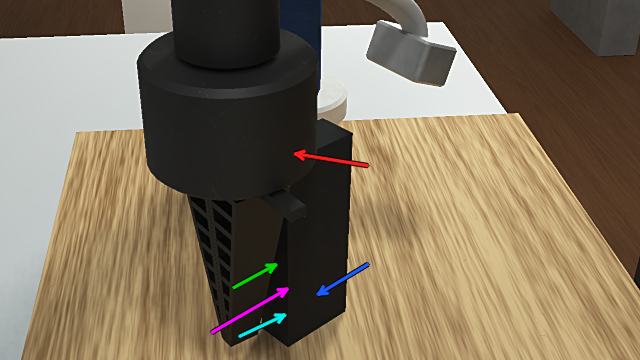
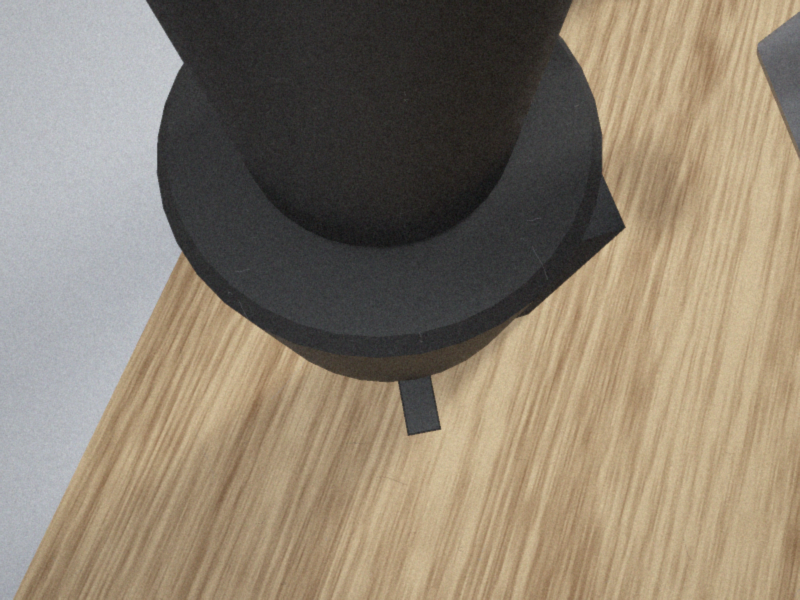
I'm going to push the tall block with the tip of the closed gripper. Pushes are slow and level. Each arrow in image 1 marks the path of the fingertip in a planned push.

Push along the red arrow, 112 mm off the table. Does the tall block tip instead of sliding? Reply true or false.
true

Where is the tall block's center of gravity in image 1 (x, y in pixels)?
(305, 235)
